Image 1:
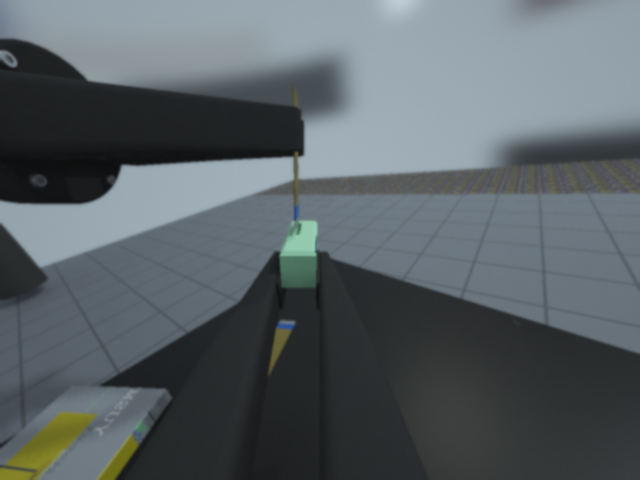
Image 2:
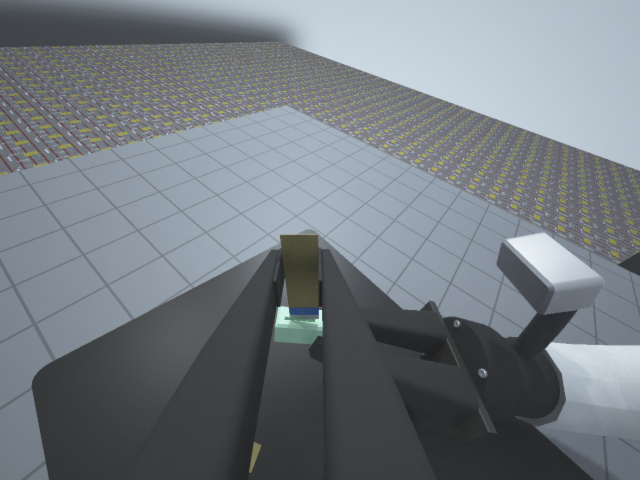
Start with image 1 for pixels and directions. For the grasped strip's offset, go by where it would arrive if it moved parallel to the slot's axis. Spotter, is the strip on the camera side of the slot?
Yes
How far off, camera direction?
2.4 mm too close to the camera.
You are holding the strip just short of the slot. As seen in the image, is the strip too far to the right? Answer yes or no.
No
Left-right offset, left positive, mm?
0.9 mm
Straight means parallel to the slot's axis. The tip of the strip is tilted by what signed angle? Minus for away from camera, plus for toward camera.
+8.3°
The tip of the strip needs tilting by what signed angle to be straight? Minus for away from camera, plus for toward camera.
-8.3°
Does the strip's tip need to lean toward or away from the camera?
It needs to lean away from the camera.
